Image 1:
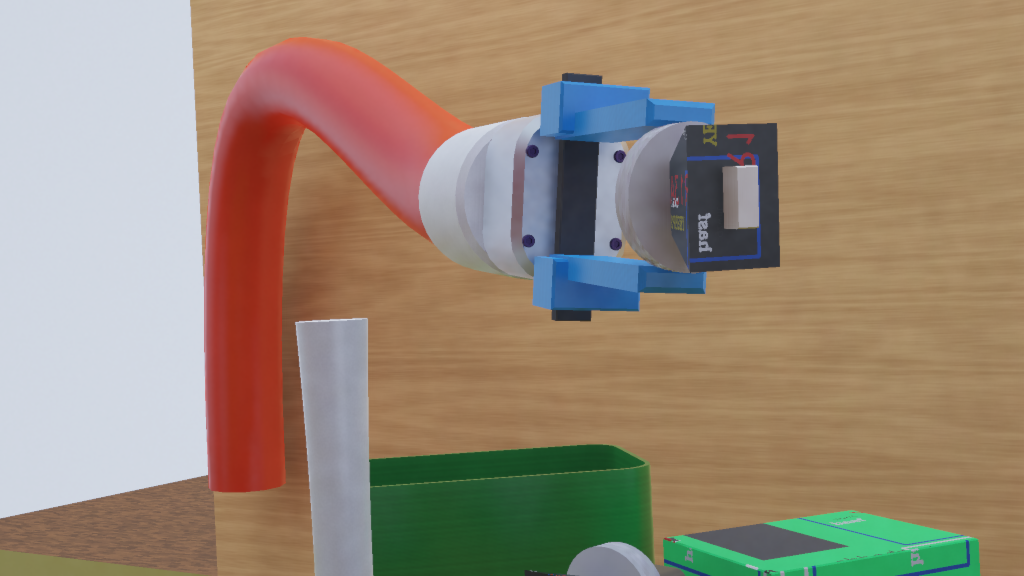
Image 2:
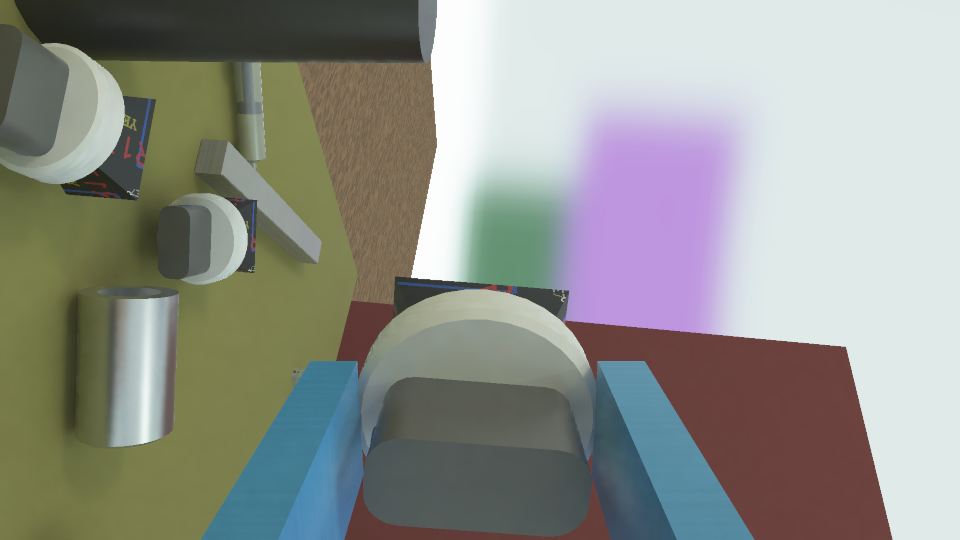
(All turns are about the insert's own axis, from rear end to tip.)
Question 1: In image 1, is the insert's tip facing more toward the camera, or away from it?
toward
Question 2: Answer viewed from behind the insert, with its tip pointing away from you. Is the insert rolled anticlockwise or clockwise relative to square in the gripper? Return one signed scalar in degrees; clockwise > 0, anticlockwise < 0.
+5
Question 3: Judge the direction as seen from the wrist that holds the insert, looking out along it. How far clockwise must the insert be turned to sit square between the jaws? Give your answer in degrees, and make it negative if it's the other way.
-5
